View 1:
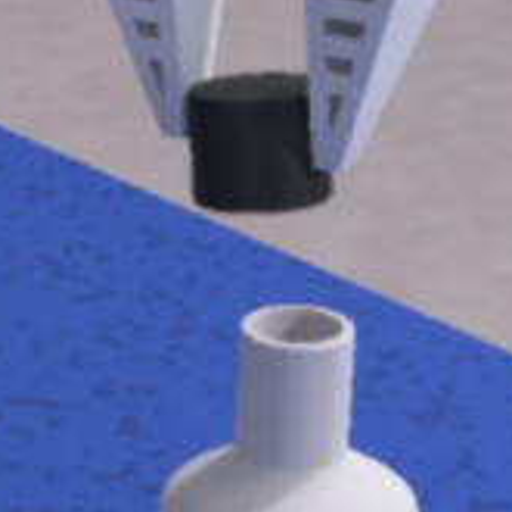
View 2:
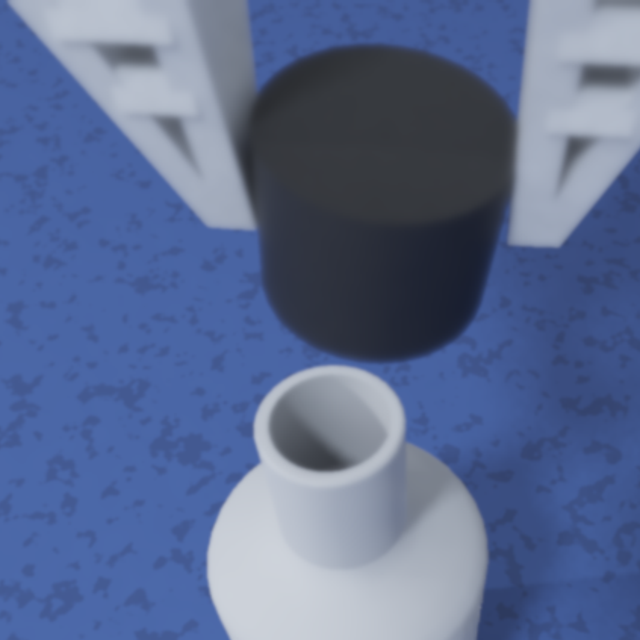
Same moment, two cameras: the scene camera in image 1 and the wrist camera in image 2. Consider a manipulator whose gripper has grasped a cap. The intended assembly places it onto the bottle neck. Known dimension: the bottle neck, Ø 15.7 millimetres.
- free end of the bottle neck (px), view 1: (297,325)
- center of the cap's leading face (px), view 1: (262,198)
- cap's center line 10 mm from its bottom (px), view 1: (260,125)
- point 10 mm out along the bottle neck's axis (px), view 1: (300,258)
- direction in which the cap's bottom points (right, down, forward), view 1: [0.06, 0.94, 0.34]
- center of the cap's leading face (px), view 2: (373,276)
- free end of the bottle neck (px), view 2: (329,421)
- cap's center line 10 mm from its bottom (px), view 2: (382,185)
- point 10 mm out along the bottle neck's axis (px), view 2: (320,357)
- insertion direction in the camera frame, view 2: [0.01, 0.57, 0.82]
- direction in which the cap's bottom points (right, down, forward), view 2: [-0.10, 0.51, 0.86]
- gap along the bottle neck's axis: 18 mm
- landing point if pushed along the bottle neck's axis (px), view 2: (381,406)
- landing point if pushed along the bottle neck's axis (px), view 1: (256,323)
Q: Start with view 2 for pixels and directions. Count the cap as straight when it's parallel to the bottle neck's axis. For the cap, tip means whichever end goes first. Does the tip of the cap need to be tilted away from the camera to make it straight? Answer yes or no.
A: no
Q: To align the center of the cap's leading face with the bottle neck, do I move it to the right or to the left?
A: left
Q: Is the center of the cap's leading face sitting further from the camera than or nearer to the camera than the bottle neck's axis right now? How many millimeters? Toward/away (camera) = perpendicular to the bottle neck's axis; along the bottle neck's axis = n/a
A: 1 mm further
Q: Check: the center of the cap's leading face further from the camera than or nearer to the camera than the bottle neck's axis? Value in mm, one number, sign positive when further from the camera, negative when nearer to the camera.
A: +1
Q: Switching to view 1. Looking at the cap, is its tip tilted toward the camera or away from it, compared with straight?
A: toward
